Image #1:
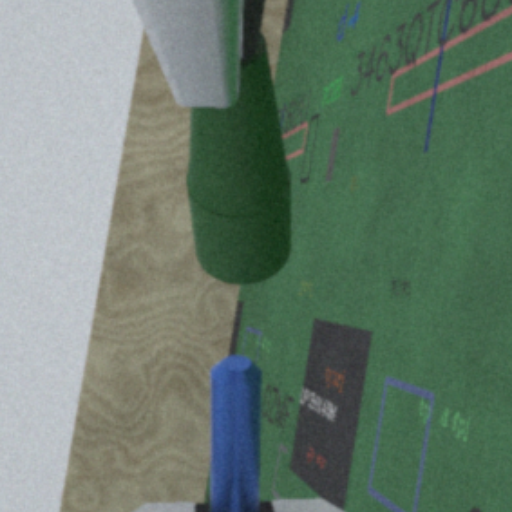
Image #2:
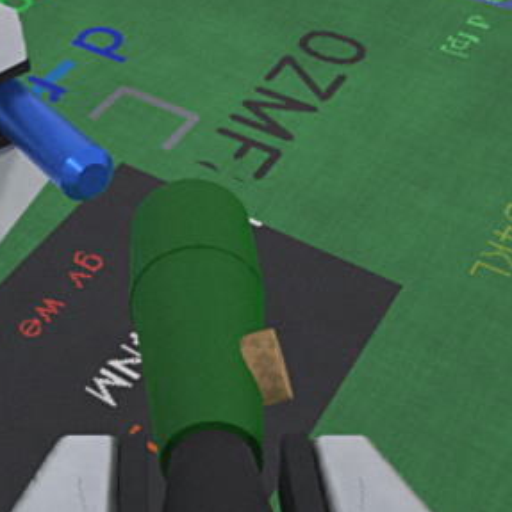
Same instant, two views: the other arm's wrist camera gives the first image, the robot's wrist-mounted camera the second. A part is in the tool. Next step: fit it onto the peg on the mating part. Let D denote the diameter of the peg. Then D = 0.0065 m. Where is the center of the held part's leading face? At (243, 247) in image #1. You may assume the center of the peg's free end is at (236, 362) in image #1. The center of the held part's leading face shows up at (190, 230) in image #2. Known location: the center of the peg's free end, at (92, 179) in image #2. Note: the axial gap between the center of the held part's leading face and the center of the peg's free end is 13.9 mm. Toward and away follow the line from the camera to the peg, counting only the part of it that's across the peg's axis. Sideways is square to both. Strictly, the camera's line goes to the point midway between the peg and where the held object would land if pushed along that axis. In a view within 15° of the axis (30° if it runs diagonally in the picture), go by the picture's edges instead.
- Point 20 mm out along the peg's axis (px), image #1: (237, 211)
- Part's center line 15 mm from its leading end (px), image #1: (237, 163)
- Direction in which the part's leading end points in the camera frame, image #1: [0.08, 0.63, 0.77]
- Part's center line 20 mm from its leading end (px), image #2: (202, 357)
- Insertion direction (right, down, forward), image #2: [-0.49, -0.34, 0.80]
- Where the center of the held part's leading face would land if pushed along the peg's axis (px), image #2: (123, 174)
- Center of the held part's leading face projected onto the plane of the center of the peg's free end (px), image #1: (241, 348)
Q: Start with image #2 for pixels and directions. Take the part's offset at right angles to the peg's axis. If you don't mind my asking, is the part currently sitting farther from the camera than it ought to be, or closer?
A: farther
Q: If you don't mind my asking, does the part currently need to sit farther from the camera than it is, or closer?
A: closer
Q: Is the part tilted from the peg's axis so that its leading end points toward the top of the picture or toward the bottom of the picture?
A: Up
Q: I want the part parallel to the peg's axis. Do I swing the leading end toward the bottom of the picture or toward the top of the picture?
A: Down
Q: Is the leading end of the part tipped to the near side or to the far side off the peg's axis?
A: Far side
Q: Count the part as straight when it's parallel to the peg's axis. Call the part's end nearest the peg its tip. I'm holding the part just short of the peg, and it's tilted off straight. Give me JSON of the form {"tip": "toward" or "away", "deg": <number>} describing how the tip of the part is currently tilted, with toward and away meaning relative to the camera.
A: {"tip": "away", "deg": 20}
